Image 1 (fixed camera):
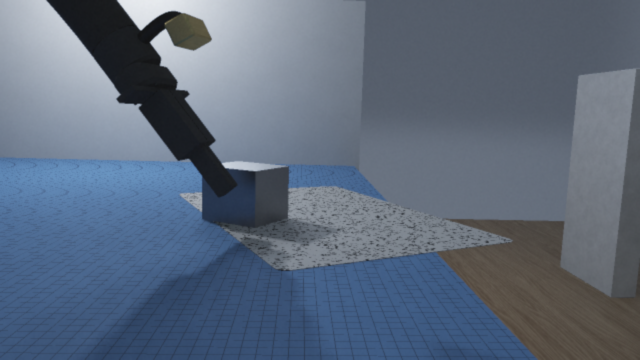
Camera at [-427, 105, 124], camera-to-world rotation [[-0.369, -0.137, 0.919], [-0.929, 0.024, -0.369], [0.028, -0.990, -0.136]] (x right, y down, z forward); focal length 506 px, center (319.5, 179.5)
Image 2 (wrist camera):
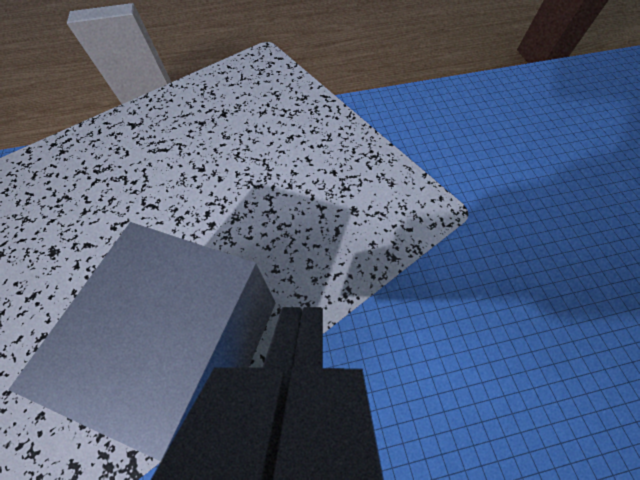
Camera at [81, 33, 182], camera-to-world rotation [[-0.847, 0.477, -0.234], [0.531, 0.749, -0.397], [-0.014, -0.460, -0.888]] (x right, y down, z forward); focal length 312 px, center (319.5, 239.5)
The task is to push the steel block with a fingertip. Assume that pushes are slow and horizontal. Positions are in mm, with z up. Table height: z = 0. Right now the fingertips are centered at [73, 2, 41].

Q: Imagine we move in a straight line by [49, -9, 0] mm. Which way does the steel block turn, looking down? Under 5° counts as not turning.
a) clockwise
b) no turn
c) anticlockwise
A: a
